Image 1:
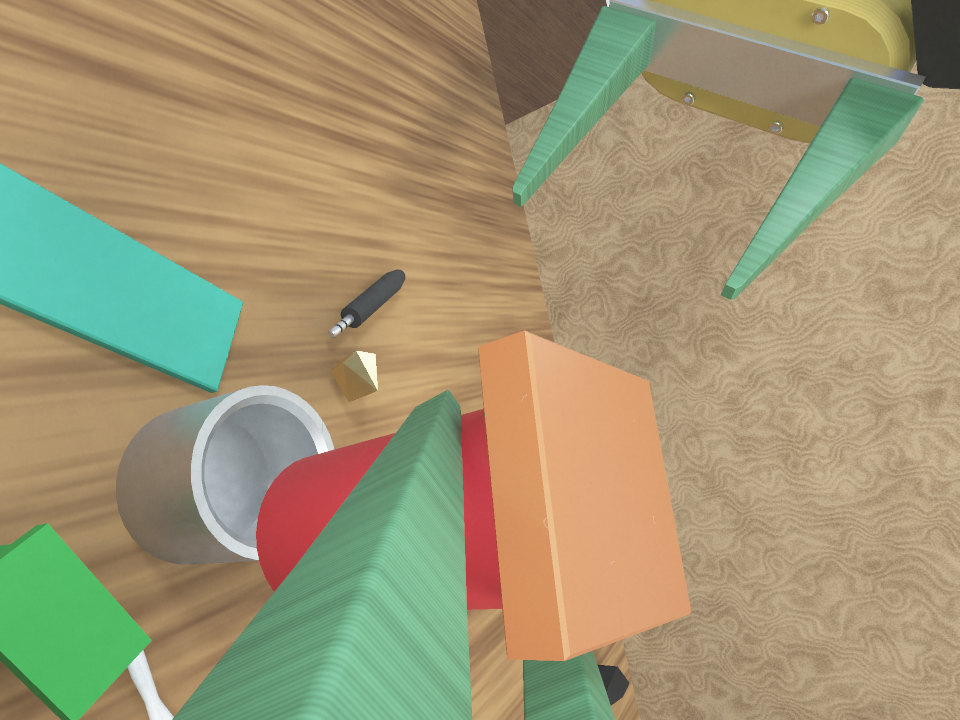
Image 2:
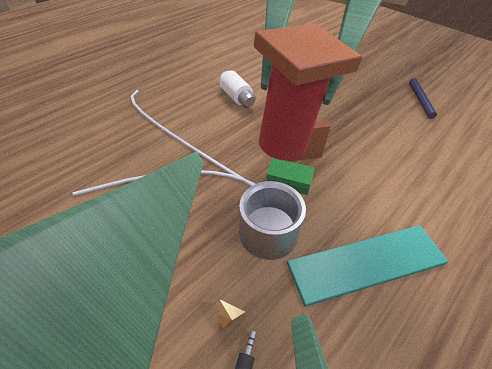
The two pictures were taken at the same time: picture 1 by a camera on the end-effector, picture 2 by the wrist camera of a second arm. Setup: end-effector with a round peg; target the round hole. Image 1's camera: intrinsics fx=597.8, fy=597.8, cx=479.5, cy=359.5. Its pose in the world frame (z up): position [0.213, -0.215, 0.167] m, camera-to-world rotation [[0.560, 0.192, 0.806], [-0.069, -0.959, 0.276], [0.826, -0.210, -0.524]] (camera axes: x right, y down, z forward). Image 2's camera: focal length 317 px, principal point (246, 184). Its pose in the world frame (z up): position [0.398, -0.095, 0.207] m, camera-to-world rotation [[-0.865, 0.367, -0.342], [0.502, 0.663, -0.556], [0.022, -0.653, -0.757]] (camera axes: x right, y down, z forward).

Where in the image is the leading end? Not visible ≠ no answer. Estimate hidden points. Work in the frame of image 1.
(319, 532)
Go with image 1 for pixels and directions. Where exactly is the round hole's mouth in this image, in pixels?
(272, 469)
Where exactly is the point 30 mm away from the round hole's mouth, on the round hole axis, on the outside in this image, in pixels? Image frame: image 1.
(354, 455)
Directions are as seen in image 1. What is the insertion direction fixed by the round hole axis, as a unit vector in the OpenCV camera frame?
[-0.83, 0.21, 0.52]
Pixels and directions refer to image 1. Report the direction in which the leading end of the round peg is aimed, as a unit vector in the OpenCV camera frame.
[-0.78, 0.26, 0.57]
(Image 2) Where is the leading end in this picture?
(282, 145)
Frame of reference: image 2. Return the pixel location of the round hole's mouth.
(272, 206)
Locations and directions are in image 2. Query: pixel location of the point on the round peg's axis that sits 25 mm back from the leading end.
(290, 114)
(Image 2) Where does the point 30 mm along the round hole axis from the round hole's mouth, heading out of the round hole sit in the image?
(276, 176)
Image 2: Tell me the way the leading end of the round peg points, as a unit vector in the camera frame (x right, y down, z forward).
[-0.10, 0.65, 0.75]
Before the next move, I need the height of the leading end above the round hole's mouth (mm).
34.8
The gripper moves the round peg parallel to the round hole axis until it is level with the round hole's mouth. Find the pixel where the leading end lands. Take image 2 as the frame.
(276, 181)
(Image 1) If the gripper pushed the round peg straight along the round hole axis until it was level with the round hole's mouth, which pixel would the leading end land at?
(217, 541)
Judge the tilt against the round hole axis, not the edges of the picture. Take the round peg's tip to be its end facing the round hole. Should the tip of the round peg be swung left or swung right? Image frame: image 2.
It should be swung right.
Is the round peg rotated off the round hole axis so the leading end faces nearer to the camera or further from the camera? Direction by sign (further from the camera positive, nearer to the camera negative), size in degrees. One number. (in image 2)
-1
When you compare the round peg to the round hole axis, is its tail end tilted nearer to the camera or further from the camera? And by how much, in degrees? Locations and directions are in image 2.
1° further
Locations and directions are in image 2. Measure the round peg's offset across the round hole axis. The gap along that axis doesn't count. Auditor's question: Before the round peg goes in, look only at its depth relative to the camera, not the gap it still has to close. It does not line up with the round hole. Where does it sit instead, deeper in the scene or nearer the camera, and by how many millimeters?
Deeper in the scene, 22.7 mm
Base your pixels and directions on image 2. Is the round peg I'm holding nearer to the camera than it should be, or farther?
It's farther than it should be.
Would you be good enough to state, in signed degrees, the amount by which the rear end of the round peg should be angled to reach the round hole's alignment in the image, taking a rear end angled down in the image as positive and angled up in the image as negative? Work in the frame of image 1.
+3°
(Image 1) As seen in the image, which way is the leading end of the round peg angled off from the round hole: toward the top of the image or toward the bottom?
bottom
